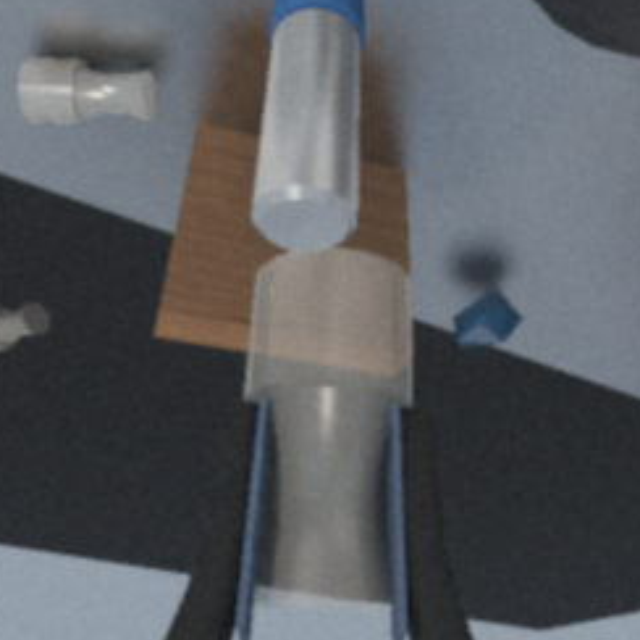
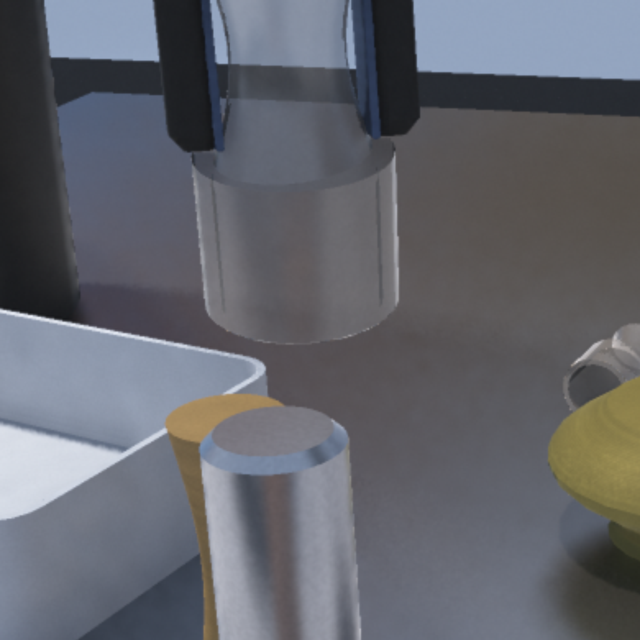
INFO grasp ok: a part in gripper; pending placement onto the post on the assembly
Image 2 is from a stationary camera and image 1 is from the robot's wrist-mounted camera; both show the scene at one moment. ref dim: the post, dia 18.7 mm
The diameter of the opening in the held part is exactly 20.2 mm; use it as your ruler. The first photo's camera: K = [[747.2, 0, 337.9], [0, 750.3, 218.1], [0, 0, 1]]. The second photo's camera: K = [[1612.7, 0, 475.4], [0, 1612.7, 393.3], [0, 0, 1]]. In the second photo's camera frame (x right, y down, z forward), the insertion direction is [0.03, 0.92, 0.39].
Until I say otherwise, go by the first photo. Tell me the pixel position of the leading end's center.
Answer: (332, 283)

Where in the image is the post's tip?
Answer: (303, 227)

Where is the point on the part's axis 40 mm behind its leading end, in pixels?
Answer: (322, 561)

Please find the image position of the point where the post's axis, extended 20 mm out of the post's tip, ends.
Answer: (297, 327)

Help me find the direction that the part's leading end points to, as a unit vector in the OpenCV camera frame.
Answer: [0.03, -0.86, 0.50]

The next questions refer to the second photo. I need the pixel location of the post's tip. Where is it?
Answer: (273, 430)

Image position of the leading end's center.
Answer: (302, 299)

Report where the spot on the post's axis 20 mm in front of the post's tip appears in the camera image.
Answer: (260, 279)

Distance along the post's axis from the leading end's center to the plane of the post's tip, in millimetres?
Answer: 15.0 mm

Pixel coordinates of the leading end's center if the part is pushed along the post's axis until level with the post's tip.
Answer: (310, 408)

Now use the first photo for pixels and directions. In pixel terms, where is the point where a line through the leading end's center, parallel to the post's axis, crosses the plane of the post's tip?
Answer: (335, 208)

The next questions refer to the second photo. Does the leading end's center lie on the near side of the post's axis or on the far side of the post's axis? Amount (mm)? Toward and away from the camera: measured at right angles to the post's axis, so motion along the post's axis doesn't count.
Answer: Far side, 6.0 mm

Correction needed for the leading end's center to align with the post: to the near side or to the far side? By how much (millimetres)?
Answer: Near side, 6.0 mm

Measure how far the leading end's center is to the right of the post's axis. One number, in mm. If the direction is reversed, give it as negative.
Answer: 5.0

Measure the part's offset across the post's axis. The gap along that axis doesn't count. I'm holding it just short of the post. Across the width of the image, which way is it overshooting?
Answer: To the right.

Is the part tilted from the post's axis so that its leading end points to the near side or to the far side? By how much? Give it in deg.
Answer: Far side, 7.4 degrees

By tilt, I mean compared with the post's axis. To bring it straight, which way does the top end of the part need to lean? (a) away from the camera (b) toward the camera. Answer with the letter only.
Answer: a

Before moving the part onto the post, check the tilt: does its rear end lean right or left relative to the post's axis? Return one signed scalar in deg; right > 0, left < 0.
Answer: 0.6

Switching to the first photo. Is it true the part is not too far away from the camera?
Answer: Yes

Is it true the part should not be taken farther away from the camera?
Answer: No
